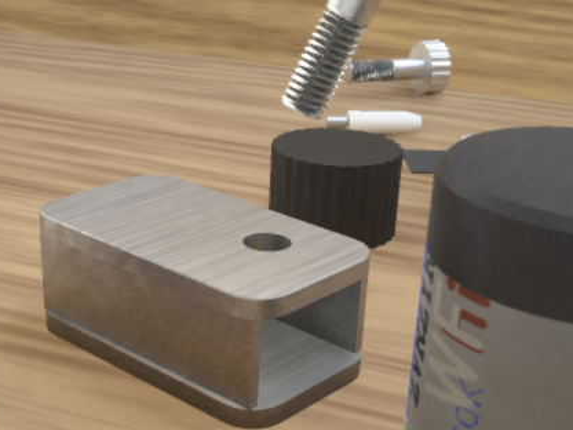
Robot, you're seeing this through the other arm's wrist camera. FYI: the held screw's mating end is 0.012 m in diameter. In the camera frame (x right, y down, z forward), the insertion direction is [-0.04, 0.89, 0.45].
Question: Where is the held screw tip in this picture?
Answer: (300, 109)
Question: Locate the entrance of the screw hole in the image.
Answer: (267, 242)
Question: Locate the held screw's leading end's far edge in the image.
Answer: (300, 104)
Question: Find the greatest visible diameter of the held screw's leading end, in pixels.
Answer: 45 px
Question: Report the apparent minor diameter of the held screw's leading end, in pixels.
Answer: 9 px
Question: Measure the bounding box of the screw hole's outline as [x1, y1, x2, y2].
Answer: [242, 233, 291, 251]
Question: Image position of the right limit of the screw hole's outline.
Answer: (291, 243)
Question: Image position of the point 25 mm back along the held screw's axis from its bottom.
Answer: (345, 18)
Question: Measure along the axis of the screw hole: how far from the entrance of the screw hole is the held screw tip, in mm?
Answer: 34.6 mm
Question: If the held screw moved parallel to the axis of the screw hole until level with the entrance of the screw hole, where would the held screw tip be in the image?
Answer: (293, 235)
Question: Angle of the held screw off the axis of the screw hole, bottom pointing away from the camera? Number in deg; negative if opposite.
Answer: -2.2
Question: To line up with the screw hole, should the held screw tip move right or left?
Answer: Left
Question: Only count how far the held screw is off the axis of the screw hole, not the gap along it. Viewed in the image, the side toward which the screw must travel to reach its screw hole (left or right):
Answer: Left
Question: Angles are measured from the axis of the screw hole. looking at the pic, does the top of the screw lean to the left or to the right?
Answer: right
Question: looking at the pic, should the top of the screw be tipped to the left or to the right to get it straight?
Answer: left
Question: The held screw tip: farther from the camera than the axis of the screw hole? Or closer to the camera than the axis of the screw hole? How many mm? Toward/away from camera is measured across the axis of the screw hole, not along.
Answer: Farther, 5.4 mm
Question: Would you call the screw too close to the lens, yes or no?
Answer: No
